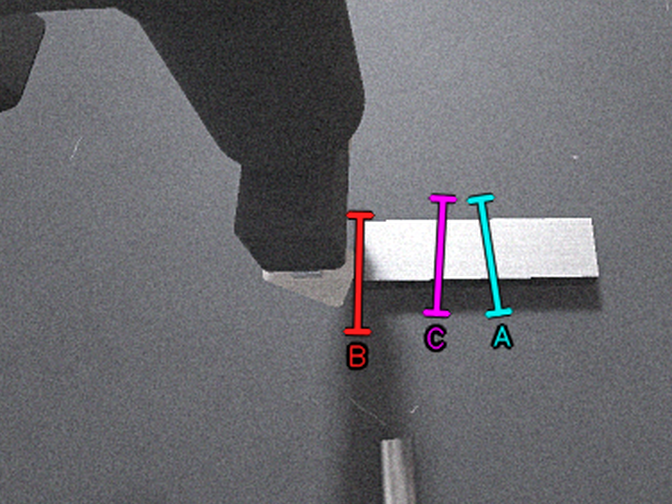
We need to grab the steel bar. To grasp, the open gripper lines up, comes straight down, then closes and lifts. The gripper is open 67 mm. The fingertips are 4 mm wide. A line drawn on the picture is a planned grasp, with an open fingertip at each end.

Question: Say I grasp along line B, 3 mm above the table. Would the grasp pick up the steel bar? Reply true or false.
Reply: false
